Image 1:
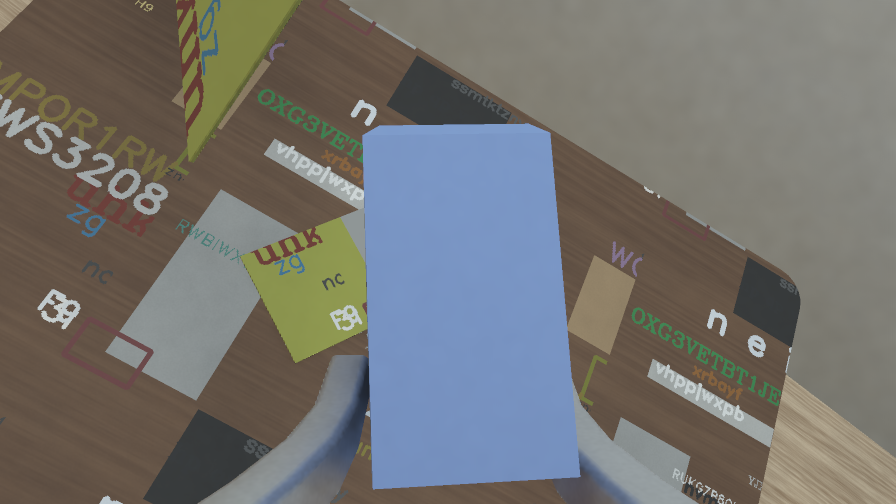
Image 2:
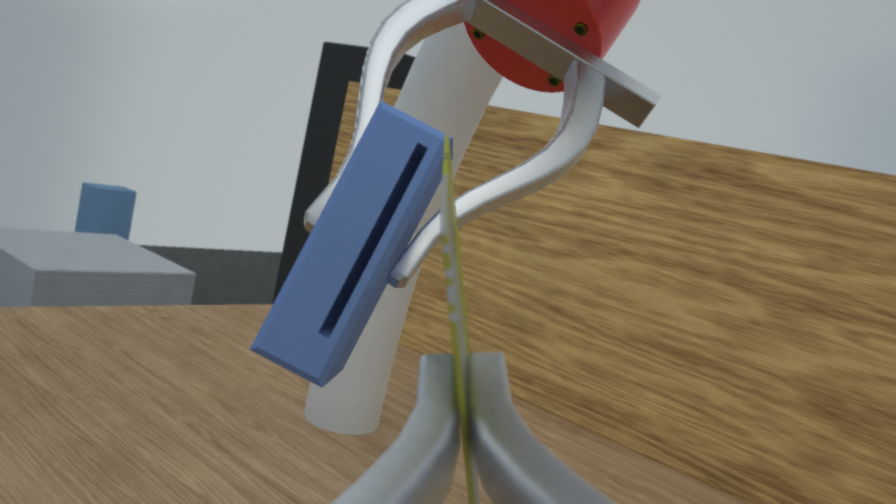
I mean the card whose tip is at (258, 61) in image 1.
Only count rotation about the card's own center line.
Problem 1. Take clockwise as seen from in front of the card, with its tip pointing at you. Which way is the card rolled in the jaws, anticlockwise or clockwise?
Clockwise
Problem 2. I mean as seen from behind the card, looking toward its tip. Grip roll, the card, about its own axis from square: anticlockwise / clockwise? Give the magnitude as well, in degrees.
3.5° anticlockwise
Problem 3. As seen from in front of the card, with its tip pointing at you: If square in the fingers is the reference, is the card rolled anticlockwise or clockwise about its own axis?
Clockwise
